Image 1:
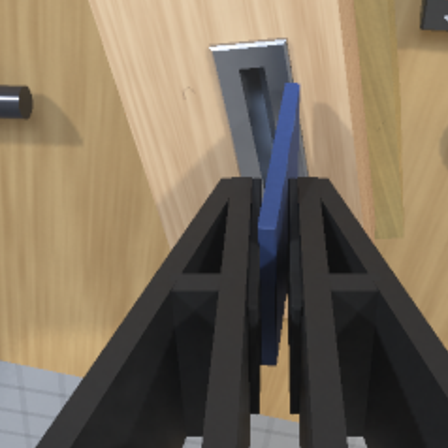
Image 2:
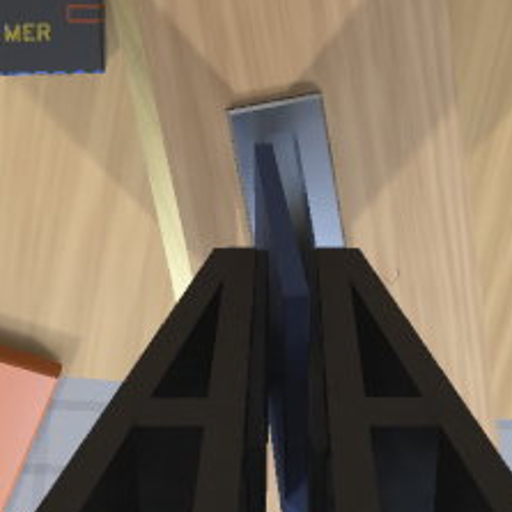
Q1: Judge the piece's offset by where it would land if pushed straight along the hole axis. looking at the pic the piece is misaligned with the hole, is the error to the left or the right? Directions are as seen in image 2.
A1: to the left
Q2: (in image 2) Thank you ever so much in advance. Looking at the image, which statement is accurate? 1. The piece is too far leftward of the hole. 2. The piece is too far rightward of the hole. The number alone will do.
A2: 1
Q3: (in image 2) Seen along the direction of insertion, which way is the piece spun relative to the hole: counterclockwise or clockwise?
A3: It's spun clockwise.
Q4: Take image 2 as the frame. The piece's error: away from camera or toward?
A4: Toward the camera.
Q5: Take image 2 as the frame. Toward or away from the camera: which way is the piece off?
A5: Toward the camera
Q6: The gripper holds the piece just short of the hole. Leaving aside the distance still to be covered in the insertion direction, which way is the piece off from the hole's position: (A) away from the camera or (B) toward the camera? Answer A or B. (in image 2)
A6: B
